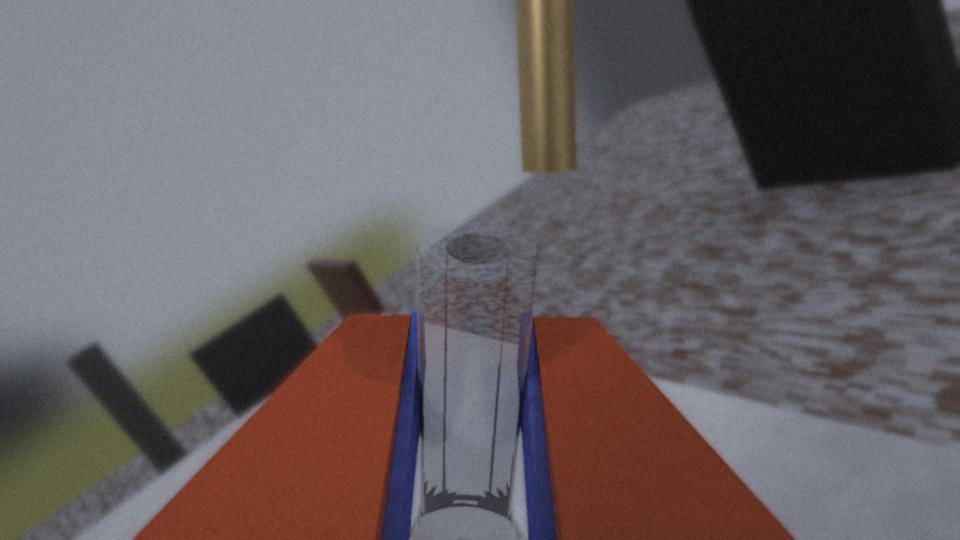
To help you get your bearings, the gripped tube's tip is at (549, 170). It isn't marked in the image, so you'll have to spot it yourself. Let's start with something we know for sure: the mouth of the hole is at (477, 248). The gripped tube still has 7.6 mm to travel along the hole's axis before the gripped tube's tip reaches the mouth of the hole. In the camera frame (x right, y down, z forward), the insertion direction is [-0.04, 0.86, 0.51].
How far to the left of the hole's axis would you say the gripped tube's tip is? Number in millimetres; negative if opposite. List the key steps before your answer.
Tip at (549, 170), hole at (477, 248)
Gap along the axis ≈ 7.6 mm
Pushed straight in, it lands at (539, 258)
Its miss has a component of 62.6 px right
Scale that way ≈ 12.3 px/mm
Offset = 62.6 / 12.3 = 5.1 mm
So: -5.1
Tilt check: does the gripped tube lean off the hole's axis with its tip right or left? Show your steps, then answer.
Tip at (549, 170)
10 mm back along its center line: (545, 26)
If it were straight, that would be at (564, 26)
The difference has a component of 17.5 px left
At about 14.79 px/mm, that's 17.5 / 14.79 = 1.2 mm
Its back end leans asin(1.2 / 10) = 7° that way, so its tip points right
So: right
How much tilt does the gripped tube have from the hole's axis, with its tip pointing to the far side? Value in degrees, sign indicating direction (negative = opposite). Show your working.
If it were straight, the gripped tube would be seen about 69° from end-on
It's seen about 85° from end-on
Its back end leans 85 - 69 = 16° to the far side, so its tip points to the near side
So: -16
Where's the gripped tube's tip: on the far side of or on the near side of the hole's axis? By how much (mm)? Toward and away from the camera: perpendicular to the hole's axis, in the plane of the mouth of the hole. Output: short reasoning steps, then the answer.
Tip at (549, 170), hole at (477, 248)
Gap along the axis ≈ 7.6 mm
Pushed straight in, it lands at (539, 258)
Its miss has a component of 5.9 px to the near side
Scale that way ≈ 5.98 px/mm
Offset = 5.9 / 5.98 = 1.0 mm
So: near side, 1.0 mm
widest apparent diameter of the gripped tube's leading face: 54 px
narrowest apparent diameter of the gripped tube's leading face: 4 px
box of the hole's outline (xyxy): [446, 233, 509, 264]
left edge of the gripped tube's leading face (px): (522, 171)
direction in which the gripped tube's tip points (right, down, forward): [0.06, 0.97, 0.24]
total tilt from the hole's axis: 18 degrees
